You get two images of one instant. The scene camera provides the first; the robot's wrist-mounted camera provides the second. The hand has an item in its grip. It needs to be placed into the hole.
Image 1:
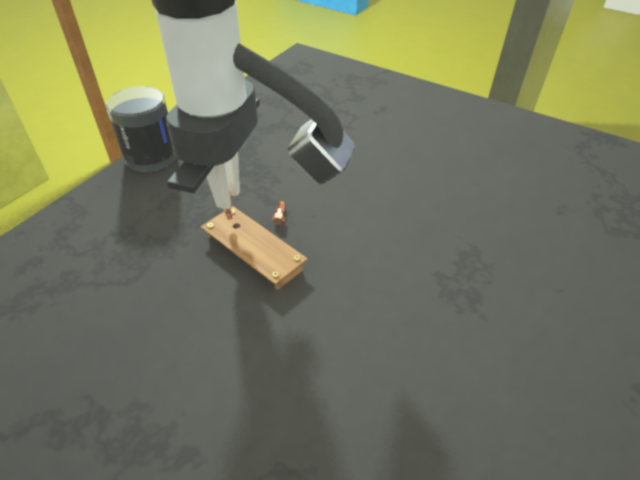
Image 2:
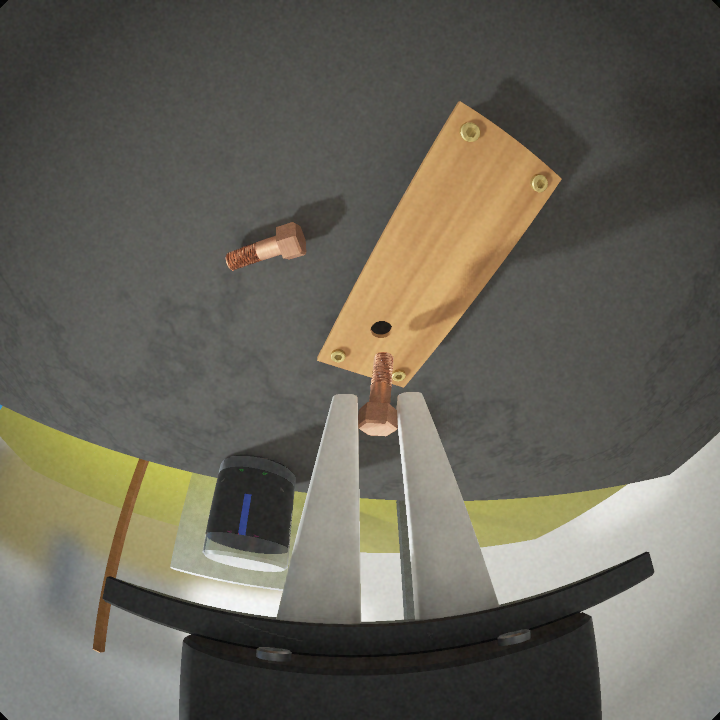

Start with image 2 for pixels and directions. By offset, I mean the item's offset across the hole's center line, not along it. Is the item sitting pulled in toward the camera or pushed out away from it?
Pushed out away from the camera, 4 mm.
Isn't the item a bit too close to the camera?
No
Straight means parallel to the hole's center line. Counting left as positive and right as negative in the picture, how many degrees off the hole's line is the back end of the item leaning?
9°
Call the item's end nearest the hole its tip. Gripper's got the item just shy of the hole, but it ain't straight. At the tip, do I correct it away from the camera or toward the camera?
Away
